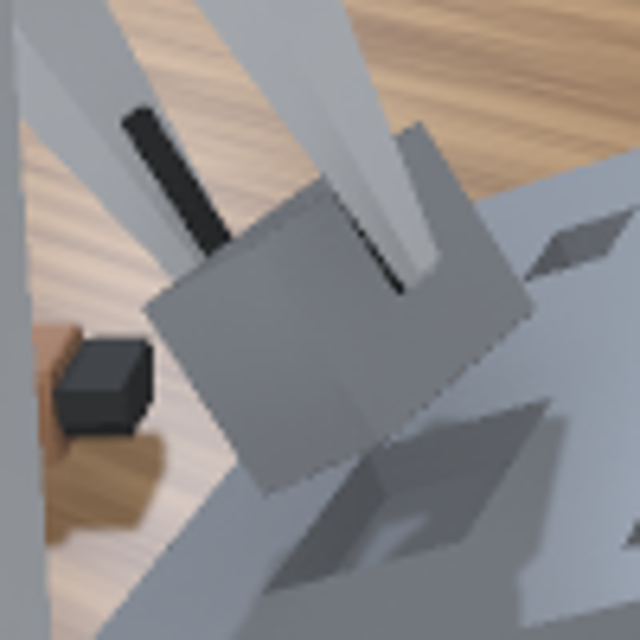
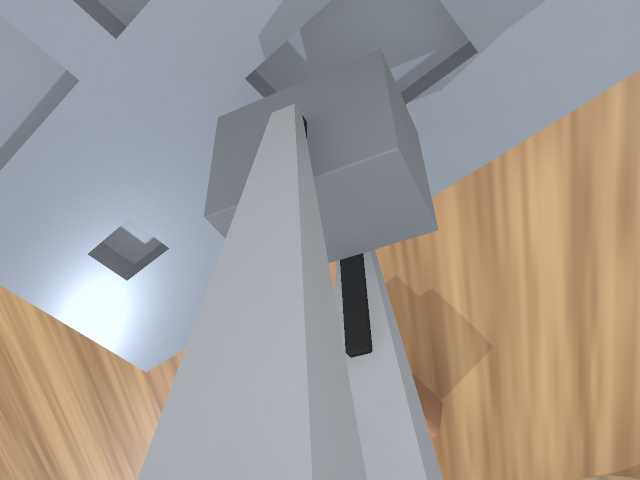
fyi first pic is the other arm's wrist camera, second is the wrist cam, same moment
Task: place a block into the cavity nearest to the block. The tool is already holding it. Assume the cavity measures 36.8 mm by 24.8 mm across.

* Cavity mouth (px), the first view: [411, 492]
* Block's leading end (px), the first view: [402, 402]
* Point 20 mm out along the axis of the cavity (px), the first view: [339, 332]
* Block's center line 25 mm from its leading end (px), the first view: [283, 214]
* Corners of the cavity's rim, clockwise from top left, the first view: [366, 449], [554, 396], [463, 541], [260, 595]
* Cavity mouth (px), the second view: [357, 65]
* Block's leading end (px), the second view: [319, 124]
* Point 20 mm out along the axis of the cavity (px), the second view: [357, 116]
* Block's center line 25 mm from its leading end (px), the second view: [323, 223]
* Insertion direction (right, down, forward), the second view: [0.06, -0.64, 0.77]
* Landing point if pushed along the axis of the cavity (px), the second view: [321, 107]
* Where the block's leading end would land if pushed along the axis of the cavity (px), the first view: [425, 454]

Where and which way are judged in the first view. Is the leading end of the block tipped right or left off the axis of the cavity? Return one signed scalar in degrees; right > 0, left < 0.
8.3

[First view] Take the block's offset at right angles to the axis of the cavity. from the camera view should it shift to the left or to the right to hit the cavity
to the left

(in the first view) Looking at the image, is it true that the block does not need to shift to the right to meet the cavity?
Yes

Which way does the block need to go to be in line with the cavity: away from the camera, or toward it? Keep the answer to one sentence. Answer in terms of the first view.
It needs to go toward the camera.

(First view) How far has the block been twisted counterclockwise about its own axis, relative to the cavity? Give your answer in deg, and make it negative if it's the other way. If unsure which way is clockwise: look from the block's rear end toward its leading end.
-16.9

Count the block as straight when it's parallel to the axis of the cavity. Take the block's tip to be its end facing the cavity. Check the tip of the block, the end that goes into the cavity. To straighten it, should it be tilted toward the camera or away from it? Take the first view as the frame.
Away from it

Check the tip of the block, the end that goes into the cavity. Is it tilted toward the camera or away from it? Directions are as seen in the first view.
Toward the camera
